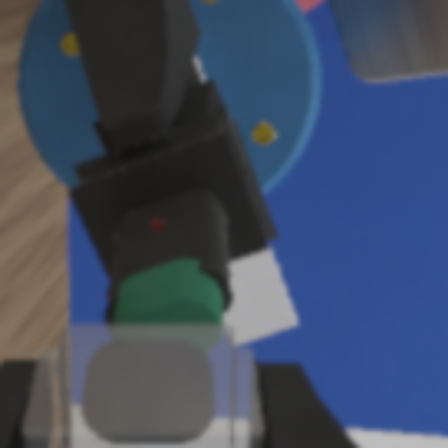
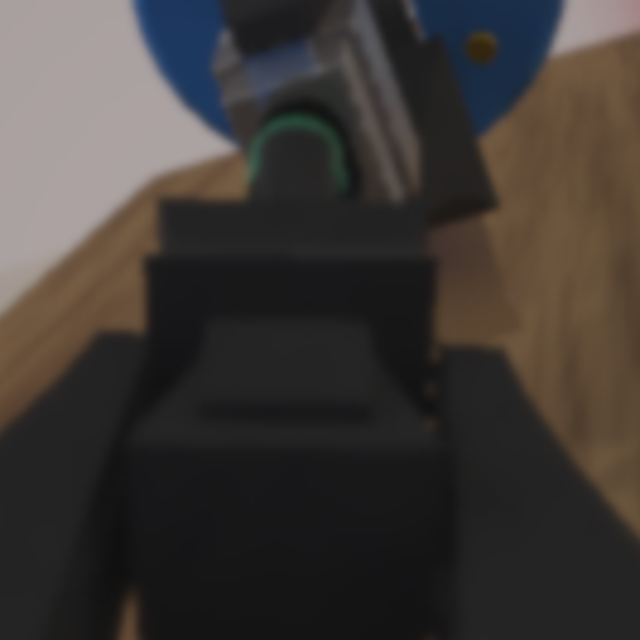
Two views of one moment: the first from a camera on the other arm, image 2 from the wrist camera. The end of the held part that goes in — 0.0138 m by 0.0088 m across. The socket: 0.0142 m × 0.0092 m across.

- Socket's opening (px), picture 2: [311, 161]
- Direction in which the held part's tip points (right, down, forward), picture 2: [-0.01, -0.47, 0.88]
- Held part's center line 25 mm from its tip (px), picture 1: [168, 244]
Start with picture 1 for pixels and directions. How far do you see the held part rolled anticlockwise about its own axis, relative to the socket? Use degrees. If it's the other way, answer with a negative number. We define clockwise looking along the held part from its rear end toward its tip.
-21
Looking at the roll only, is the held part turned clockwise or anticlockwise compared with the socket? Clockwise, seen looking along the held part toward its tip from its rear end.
Clockwise
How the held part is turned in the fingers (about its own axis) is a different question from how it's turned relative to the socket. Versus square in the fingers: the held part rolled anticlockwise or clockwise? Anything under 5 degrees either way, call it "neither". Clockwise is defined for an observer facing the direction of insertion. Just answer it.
neither
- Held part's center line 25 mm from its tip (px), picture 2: [292, 299]
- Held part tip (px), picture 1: [167, 337]
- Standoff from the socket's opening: 9.5 mm
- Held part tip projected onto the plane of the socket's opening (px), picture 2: [302, 145]
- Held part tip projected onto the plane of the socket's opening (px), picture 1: [167, 377]
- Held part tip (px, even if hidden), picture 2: [296, 182]
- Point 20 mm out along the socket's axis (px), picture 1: [152, 296]
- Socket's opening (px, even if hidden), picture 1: [149, 375]
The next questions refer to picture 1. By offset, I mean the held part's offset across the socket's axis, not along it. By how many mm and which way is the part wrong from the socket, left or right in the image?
2.0 mm right
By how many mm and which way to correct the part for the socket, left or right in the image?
2.0 mm left
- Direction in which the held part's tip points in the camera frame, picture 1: [0.01, 0.54, -0.84]
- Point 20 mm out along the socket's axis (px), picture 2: [298, 246]
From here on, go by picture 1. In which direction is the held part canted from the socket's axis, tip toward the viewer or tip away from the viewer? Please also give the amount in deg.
3 degrees away
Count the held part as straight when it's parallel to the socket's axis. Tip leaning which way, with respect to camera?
Away from the camera.
